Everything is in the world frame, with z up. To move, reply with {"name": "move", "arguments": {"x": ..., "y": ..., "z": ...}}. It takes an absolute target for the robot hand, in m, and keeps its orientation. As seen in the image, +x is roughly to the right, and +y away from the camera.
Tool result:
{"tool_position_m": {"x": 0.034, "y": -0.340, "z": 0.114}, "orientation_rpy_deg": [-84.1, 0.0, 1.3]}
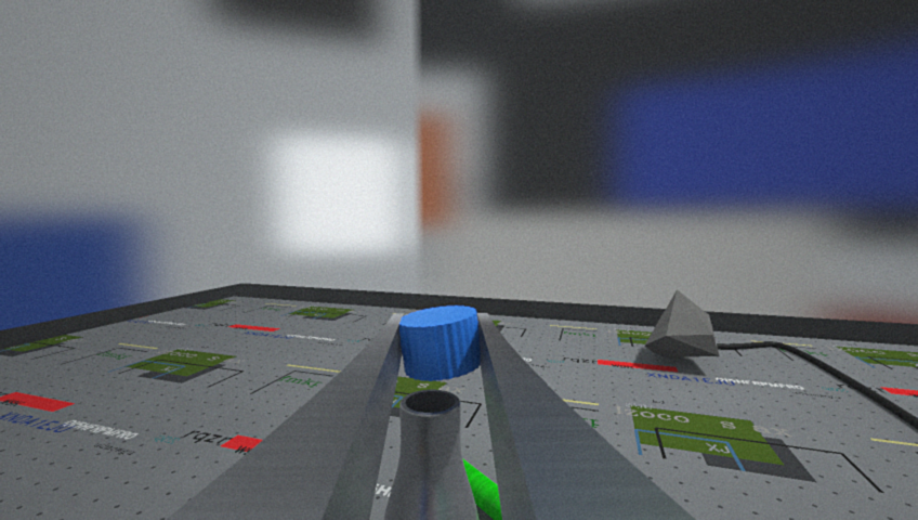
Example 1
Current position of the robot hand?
{"x": 0.034, "y": -0.340, "z": 0.114}
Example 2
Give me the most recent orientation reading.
[-84.1, 0.0, 1.3]
